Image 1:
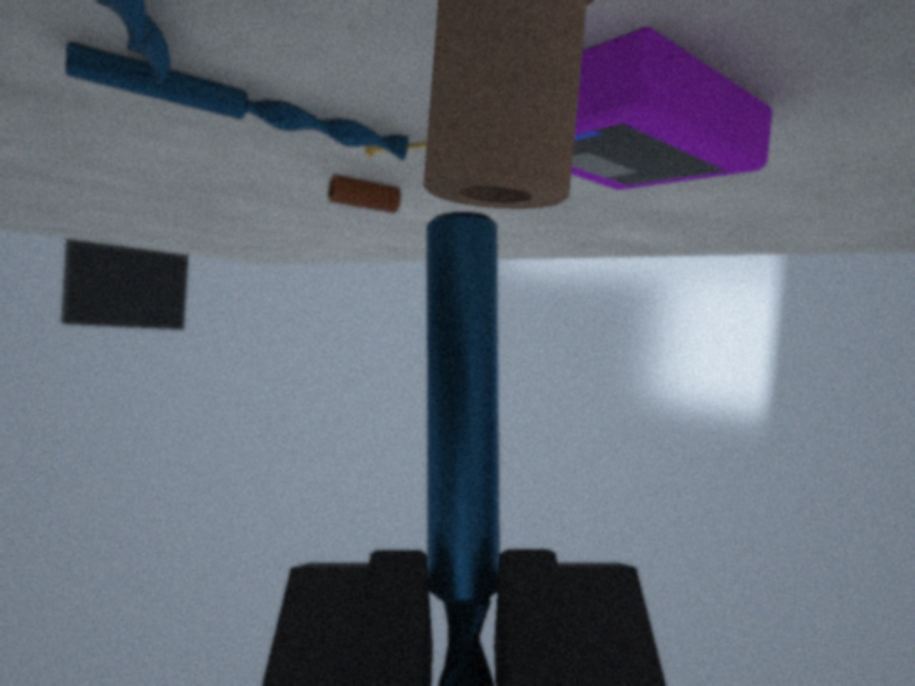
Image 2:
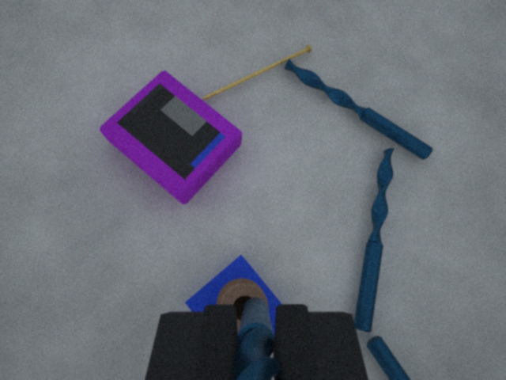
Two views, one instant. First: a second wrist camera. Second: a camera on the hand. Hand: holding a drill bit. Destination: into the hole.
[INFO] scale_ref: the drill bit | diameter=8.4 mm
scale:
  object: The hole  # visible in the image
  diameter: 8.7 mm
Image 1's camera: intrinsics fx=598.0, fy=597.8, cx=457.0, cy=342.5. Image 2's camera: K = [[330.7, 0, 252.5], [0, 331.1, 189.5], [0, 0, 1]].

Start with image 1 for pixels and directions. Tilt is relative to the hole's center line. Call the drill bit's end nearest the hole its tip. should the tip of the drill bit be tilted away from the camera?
no
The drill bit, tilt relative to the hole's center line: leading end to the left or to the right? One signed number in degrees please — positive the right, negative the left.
-5
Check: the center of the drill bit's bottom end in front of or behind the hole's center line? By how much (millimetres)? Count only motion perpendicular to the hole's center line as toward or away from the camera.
in front, 0.2 mm
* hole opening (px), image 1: (495, 194)
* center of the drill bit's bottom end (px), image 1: (461, 219)
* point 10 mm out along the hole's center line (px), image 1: (488, 279)
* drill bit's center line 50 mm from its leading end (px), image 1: (463, 655)
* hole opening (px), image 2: (244, 308)
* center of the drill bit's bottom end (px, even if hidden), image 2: (255, 309)
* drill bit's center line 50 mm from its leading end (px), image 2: (256, 353)
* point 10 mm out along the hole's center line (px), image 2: (246, 310)
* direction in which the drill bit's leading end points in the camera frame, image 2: [0.01, 0.18, 0.98]
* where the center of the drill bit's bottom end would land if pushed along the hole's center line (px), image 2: (255, 308)
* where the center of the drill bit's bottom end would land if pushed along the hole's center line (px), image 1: (464, 191)
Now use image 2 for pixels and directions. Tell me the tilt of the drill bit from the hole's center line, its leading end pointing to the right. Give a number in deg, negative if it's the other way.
5
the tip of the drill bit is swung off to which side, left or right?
right
